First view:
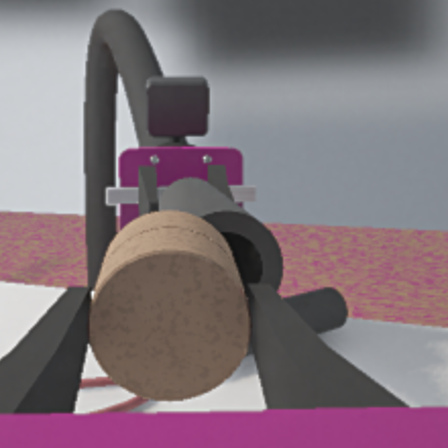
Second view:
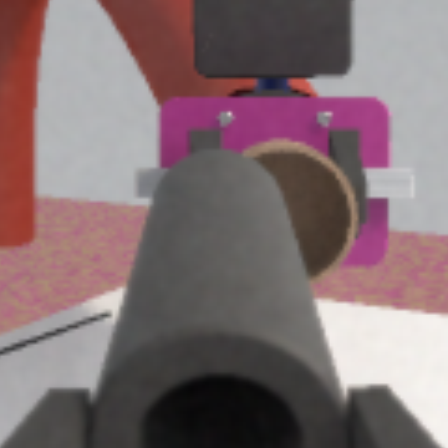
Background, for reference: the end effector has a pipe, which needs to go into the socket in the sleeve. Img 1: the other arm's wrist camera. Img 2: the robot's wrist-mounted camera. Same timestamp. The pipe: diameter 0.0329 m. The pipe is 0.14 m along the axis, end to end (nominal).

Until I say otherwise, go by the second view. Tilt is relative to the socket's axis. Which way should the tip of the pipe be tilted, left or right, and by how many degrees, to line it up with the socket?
Right, 1.9 degrees
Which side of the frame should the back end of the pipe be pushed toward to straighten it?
Left
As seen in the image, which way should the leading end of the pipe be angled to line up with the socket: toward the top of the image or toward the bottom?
bottom
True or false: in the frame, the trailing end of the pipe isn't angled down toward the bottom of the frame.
False
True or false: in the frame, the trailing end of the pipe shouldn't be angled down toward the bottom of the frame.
True
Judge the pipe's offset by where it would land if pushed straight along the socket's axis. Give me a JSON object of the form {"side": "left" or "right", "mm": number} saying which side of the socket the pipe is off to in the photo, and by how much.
{"side": "left", "mm": 16.0}
